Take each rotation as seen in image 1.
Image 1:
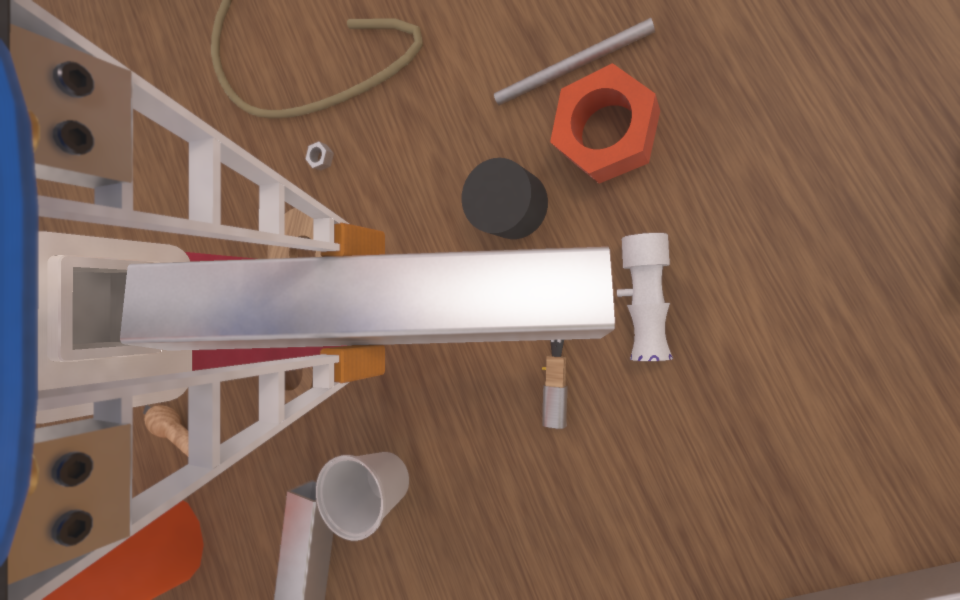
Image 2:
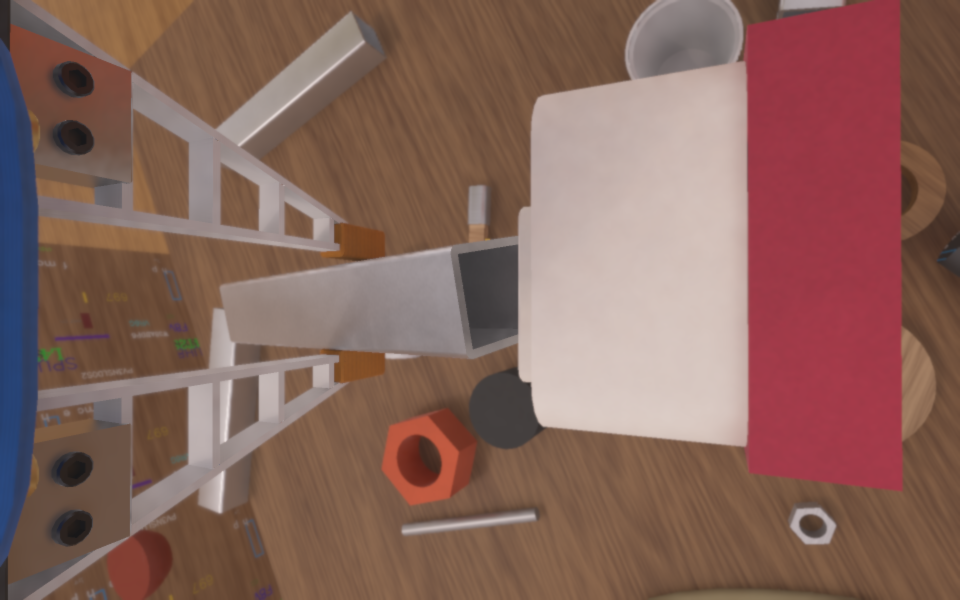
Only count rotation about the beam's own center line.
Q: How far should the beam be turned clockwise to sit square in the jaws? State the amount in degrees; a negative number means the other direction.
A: -10
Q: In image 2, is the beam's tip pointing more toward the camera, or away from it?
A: Toward
